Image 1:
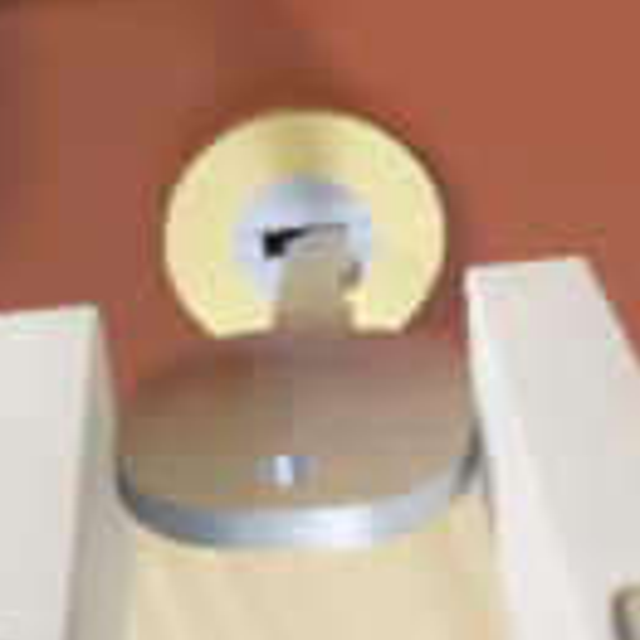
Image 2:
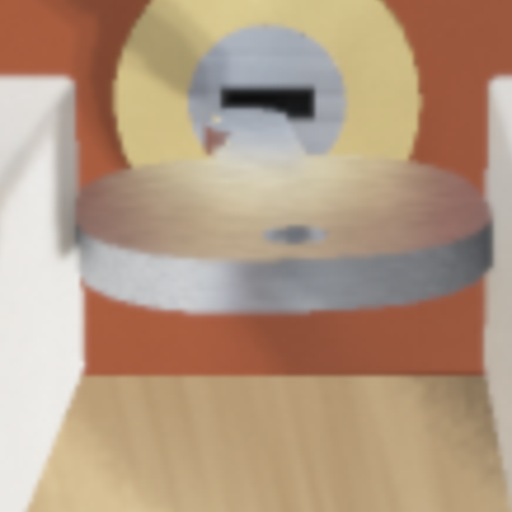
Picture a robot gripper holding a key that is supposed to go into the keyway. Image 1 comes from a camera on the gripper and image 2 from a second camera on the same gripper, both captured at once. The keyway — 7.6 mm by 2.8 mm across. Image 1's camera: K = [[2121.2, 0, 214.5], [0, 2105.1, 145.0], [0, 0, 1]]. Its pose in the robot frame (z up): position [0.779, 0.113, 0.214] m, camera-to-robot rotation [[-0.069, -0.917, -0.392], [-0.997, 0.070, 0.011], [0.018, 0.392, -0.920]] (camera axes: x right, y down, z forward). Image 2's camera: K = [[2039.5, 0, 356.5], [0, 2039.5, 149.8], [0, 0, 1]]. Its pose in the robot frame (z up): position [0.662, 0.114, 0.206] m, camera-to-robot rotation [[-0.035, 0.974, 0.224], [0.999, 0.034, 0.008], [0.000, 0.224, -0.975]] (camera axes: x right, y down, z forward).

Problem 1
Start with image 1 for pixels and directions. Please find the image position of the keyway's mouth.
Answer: [304, 240]
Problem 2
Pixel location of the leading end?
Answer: [330, 238]
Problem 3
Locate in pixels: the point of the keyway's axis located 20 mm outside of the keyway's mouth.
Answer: [318, 346]
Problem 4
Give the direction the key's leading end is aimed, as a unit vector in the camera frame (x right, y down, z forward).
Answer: [0.13, -0.40, 0.91]
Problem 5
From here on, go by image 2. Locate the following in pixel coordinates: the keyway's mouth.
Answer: [267, 102]
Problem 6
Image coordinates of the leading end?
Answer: [237, 120]
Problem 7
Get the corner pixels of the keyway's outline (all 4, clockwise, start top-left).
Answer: [220, 85], [313, 86], [313, 120], [221, 119]
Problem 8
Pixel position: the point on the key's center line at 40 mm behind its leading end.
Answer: [293, 256]
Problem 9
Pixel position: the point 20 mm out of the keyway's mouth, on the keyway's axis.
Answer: [255, 158]
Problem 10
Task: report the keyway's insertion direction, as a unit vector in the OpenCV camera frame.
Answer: [0.00, -0.22, 0.97]
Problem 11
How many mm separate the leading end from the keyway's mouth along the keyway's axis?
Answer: 2.1 mm
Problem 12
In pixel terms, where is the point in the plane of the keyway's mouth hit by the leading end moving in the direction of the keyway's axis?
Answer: [239, 115]
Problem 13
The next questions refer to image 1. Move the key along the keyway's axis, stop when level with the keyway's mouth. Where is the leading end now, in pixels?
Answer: [329, 227]
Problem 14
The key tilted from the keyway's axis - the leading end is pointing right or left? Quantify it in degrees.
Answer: right, 8 deg
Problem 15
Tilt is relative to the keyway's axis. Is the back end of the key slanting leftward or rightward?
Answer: It slants leftward.
